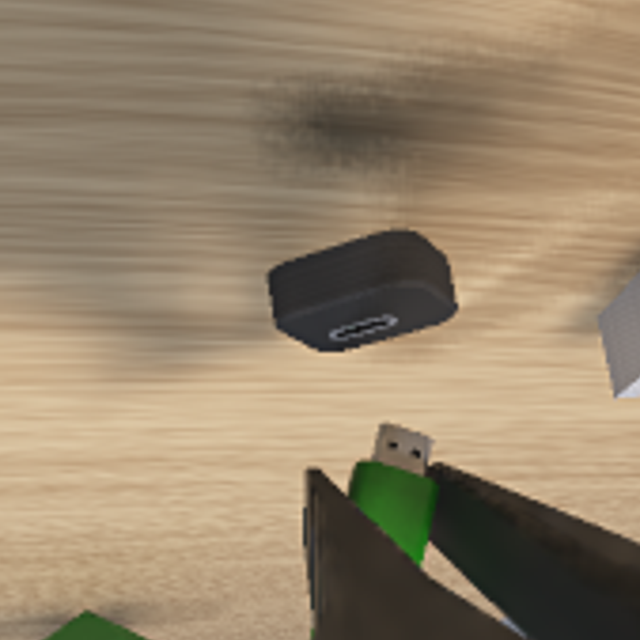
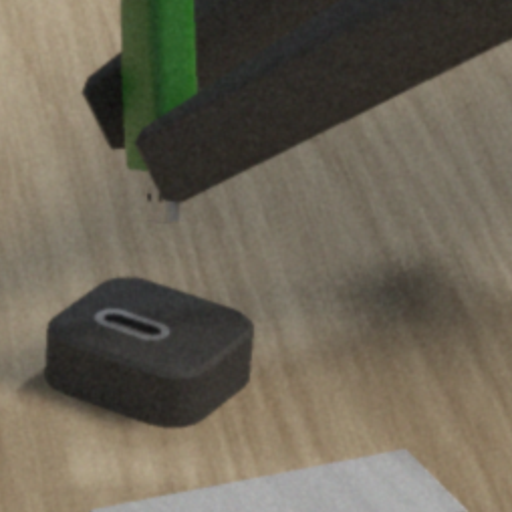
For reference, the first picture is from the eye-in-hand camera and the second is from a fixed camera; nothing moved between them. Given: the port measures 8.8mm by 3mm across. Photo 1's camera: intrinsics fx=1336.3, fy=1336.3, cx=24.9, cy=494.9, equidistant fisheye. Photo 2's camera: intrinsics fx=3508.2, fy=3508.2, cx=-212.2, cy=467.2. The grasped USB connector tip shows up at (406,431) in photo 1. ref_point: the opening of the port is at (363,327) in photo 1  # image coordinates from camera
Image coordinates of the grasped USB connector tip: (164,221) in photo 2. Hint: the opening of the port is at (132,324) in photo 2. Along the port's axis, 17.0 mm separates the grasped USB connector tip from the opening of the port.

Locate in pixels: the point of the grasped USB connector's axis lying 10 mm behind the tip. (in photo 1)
(391,494)
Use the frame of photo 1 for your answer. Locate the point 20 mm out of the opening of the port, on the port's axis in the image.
(385,457)
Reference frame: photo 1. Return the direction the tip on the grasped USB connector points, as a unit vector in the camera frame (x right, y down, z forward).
[0.31, -0.91, 0.28]
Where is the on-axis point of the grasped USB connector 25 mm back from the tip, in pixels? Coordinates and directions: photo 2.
(157,32)
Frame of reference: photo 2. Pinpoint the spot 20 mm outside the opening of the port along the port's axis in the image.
(140,193)
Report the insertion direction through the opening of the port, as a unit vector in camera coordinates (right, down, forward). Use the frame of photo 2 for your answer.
[-0.01, 0.85, 0.52]
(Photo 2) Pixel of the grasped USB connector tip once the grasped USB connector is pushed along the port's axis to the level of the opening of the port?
(156,333)
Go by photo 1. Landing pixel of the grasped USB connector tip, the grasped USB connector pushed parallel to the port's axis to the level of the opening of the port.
(386,321)
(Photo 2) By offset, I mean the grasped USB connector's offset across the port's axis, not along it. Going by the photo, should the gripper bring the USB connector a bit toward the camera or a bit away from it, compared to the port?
A bit away from the camera, 2 mm.
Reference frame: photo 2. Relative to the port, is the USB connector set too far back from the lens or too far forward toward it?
Too far forward toward the lens, 2 mm.
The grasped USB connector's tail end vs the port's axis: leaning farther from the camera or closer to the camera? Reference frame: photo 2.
farther
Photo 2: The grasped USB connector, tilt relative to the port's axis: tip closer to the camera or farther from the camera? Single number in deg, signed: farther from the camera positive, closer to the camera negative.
-23
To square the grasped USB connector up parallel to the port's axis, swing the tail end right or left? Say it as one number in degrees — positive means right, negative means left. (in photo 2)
6
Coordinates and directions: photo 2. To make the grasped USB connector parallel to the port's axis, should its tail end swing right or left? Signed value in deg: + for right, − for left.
6
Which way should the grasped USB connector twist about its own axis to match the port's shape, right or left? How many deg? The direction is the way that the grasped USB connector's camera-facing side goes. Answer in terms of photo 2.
right, 36°
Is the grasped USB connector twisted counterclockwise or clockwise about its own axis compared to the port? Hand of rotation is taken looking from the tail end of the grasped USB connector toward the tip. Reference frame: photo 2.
clockwise
